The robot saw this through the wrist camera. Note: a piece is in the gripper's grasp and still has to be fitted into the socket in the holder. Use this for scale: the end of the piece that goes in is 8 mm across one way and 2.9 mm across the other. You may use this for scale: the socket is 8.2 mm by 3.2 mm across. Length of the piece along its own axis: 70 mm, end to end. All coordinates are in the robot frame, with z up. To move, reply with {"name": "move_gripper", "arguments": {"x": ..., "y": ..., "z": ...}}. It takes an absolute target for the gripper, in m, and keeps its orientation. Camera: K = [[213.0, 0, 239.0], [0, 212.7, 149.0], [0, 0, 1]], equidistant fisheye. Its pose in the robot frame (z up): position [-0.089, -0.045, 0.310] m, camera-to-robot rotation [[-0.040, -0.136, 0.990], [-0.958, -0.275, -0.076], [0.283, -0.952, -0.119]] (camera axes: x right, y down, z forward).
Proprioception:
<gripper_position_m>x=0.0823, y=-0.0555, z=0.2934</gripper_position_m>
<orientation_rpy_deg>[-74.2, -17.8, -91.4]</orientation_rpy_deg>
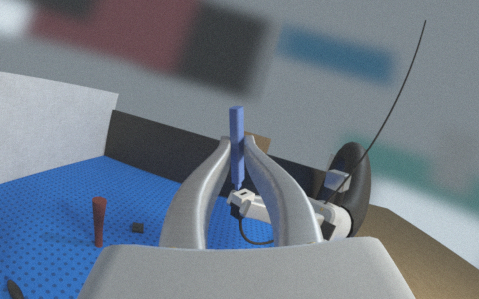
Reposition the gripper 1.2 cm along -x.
{"name": "move_gripper", "arguments": {"x": 0.0703, "y": -0.0555, "z": 0.2934}}
